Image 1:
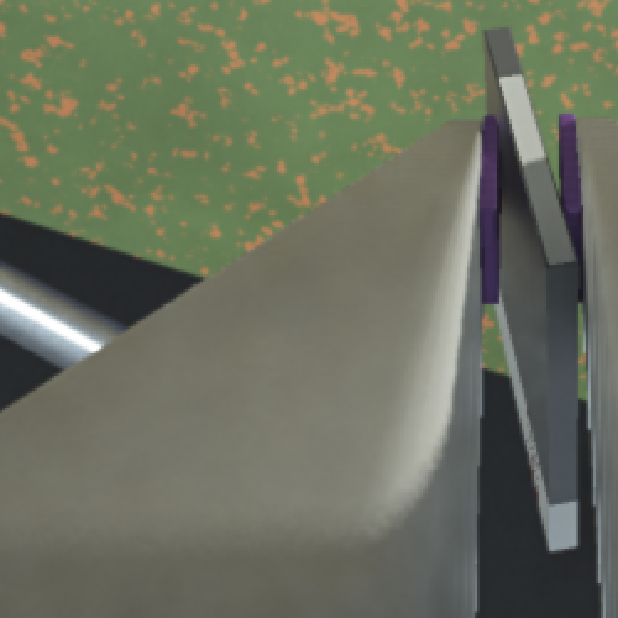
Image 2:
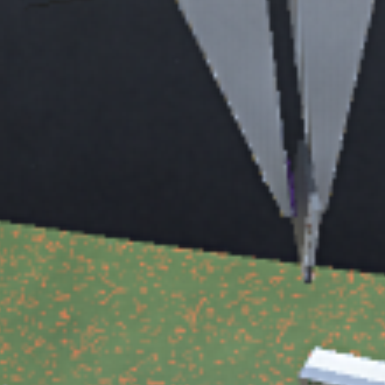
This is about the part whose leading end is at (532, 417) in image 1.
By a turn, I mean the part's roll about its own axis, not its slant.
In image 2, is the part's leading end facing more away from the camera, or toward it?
toward
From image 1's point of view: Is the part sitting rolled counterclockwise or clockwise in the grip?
counterclockwise
